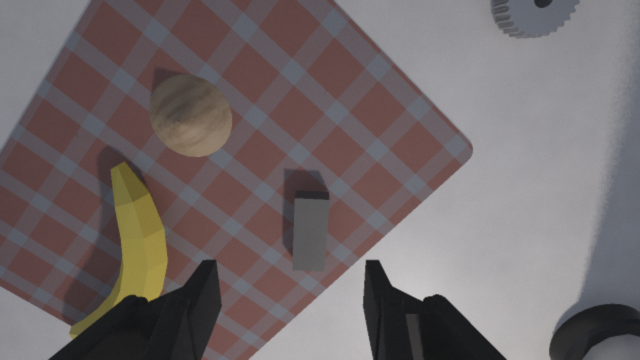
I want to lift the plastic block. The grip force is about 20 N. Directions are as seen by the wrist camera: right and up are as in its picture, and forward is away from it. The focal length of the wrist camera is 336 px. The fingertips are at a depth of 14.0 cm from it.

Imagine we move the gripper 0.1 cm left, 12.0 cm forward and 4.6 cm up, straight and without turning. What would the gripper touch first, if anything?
The table

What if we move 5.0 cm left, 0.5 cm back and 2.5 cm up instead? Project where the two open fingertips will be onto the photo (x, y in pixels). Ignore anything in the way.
[90, 225] and [240, 226]

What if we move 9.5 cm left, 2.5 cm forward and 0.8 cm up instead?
[40, 252] and [163, 252]

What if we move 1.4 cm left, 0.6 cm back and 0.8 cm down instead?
[179, 309] and [330, 309]

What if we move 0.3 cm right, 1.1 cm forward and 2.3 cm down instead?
[233, 327] and [367, 327]
